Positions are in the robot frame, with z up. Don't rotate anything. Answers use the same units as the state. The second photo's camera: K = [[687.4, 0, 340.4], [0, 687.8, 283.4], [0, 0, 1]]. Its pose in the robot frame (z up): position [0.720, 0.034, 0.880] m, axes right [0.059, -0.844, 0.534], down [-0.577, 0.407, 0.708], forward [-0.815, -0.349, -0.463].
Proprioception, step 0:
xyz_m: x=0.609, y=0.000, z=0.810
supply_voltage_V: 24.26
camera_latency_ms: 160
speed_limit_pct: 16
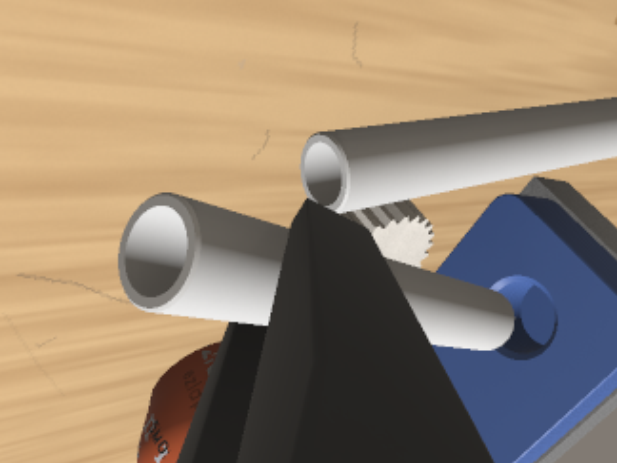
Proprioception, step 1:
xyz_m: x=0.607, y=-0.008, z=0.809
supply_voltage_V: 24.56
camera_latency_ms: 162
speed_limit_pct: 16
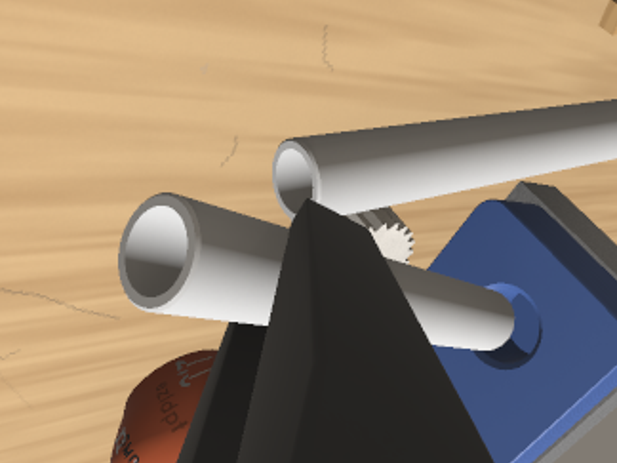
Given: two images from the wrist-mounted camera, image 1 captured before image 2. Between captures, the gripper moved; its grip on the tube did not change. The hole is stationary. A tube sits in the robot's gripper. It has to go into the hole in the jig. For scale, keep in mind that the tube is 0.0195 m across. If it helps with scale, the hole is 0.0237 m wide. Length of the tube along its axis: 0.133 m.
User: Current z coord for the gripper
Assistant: 0.809 m
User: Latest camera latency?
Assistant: 162 ms
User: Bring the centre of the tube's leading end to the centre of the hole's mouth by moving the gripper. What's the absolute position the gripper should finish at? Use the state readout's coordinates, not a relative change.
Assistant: x=0.605, y=-0.013, z=0.813
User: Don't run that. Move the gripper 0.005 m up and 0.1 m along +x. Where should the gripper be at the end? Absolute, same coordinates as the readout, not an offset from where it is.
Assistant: x=0.707, y=-0.008, z=0.814
